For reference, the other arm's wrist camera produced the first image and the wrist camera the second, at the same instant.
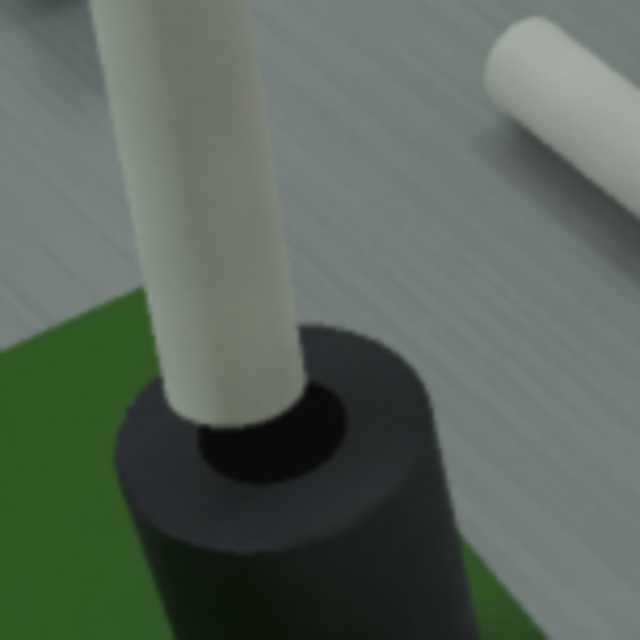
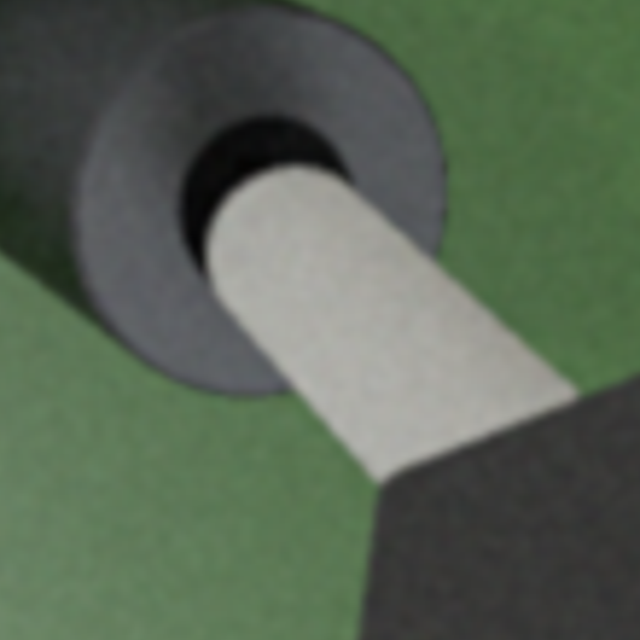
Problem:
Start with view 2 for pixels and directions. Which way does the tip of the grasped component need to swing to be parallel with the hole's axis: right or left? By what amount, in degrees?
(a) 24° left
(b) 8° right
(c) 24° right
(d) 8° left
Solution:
d
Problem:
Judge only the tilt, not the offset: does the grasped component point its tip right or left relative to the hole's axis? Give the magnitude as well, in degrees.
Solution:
8° right
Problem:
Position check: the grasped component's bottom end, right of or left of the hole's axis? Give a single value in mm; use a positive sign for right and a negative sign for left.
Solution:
0
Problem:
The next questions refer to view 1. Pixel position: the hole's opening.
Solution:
(272, 429)
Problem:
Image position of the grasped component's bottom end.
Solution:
(235, 384)
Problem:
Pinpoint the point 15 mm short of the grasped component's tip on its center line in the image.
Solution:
(202, 188)
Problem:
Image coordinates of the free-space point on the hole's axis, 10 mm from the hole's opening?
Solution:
(241, 319)
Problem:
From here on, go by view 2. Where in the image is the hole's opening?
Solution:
(266, 206)
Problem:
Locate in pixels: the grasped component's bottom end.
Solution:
(294, 253)
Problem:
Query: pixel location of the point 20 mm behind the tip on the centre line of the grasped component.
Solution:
(377, 338)
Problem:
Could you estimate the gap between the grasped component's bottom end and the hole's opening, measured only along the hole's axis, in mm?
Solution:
4
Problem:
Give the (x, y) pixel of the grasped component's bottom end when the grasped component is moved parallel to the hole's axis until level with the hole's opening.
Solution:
(269, 237)
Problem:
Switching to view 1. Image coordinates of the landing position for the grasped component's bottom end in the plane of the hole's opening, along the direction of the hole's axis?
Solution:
(248, 427)
